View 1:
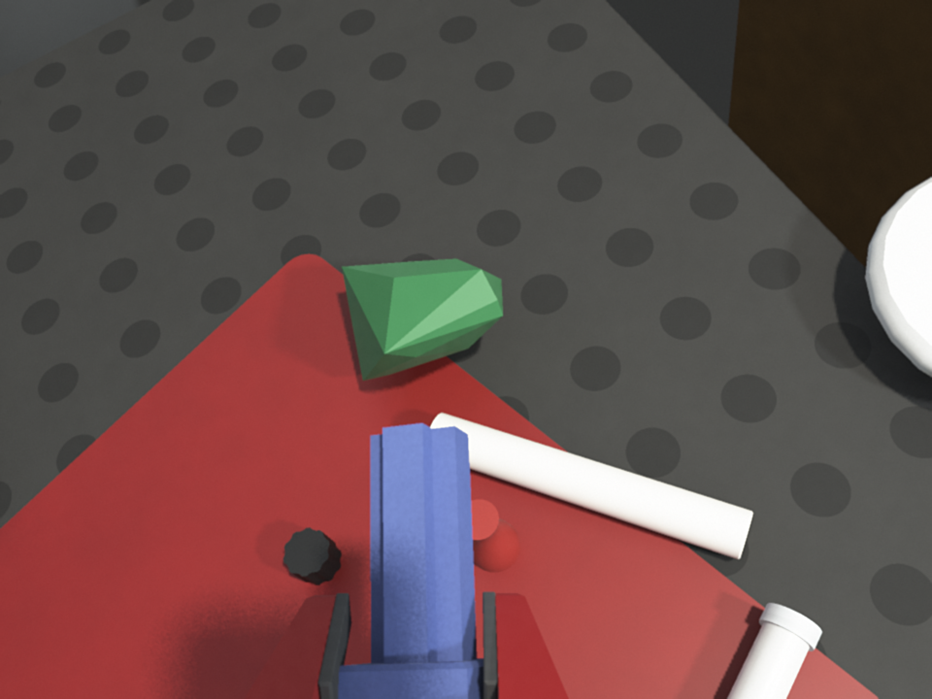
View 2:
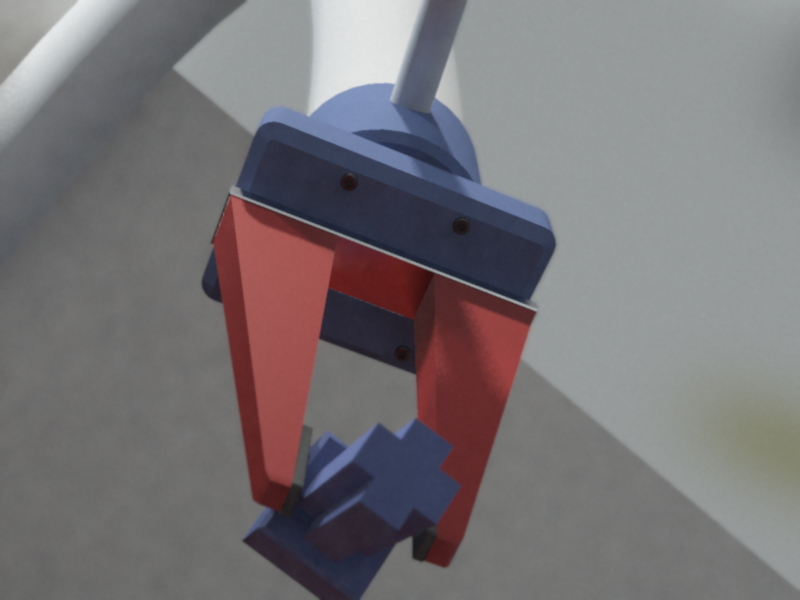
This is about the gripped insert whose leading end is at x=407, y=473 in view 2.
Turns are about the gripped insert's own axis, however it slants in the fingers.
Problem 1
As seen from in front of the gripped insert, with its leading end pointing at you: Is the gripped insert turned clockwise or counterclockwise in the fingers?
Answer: clockwise

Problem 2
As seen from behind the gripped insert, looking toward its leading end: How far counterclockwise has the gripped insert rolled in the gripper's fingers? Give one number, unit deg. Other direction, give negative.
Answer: 18
